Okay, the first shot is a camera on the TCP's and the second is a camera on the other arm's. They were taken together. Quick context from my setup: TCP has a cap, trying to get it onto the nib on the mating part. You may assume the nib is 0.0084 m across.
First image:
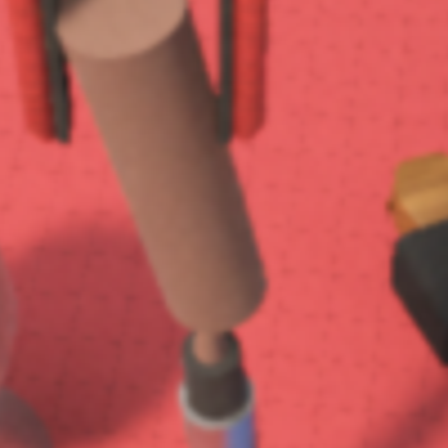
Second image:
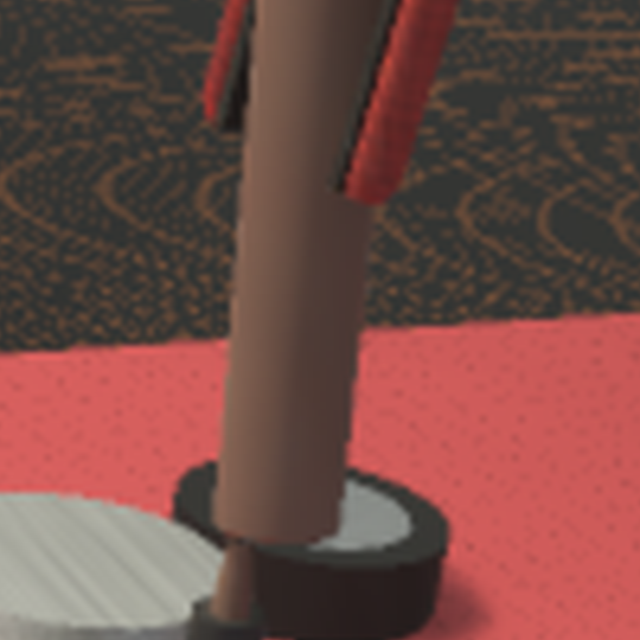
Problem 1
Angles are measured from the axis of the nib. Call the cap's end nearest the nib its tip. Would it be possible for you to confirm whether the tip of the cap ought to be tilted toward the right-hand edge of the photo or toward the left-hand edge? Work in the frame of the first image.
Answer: It ought to be tilted toward the left-hand edge.

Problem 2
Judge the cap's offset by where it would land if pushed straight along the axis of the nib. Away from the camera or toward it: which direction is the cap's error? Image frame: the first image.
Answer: Away from the camera.

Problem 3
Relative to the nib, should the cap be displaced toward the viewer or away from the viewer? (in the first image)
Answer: Toward the viewer

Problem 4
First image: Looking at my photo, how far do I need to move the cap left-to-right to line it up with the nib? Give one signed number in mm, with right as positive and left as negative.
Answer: -1.5 mm

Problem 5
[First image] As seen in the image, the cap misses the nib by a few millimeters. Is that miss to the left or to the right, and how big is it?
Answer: To the right, 1.5 mm
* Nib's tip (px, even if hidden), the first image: [207, 318]
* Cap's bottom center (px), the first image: [217, 289]
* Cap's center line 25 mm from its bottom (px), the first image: [176, 168]
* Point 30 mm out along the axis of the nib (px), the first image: [189, 170]
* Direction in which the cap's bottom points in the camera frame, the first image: [0.17, 0.40, 0.90]
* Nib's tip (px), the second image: [242, 539]
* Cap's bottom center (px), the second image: [276, 526]
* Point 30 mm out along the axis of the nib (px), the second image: [296, 228]
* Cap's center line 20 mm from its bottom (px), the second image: [296, 317]
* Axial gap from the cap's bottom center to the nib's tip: 1.3 mm
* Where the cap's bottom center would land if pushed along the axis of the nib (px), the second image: [274, 539]
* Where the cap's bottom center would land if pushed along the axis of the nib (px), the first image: [218, 295]

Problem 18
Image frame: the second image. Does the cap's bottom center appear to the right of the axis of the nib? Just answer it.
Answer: Yes

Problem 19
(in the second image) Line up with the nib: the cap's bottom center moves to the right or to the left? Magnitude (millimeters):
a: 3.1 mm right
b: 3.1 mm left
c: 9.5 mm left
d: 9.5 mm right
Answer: b

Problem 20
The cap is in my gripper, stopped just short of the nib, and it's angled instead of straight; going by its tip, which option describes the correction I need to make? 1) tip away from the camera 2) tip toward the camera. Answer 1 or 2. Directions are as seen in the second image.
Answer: 1

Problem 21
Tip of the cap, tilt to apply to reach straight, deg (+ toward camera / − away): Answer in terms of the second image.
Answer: -5°

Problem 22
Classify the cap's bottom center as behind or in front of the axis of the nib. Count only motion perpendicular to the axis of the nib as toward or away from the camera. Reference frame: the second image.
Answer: Behind

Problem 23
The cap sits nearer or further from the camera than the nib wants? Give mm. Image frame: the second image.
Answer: Further, 1.4 mm.
